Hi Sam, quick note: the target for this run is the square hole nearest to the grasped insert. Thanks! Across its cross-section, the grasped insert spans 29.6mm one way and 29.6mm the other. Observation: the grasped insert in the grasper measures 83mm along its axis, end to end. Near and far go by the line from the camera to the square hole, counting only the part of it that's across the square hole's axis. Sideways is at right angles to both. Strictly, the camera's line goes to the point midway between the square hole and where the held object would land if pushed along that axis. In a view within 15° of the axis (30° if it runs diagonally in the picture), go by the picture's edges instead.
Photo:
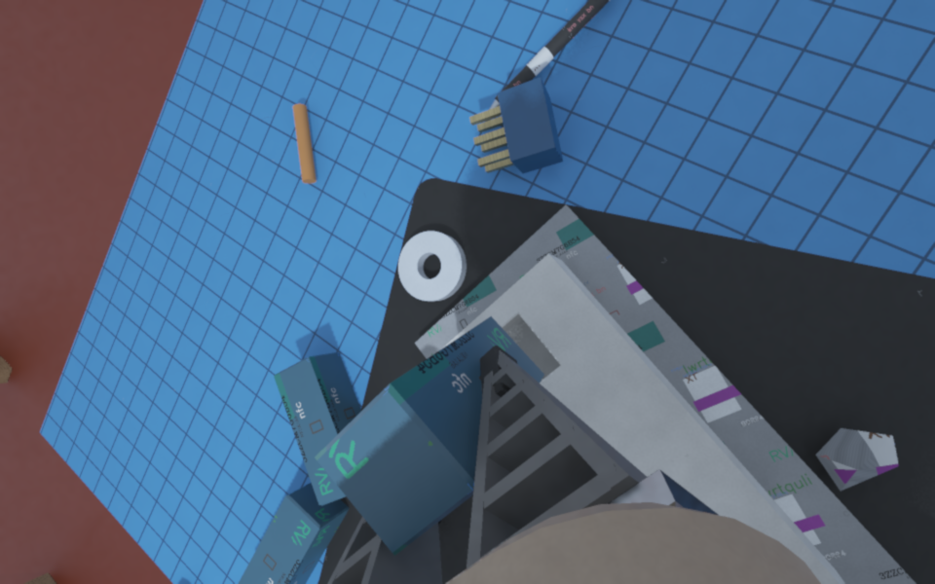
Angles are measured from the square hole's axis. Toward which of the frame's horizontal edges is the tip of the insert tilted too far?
Toward the top edge

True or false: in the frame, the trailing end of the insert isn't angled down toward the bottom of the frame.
False

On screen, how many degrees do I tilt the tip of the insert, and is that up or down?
9°, down

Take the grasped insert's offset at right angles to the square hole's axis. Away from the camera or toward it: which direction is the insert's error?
Toward the camera.
